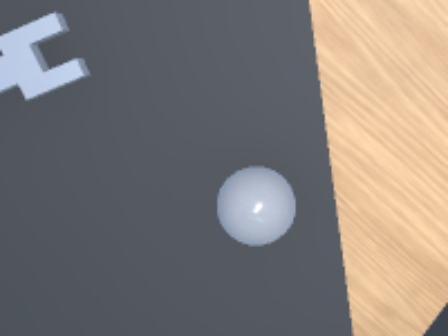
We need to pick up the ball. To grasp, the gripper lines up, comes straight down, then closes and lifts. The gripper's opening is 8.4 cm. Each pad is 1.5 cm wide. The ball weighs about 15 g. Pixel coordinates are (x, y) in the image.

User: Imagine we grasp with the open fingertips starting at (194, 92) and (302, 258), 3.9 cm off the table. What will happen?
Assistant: The fingers miss it, and close on air.
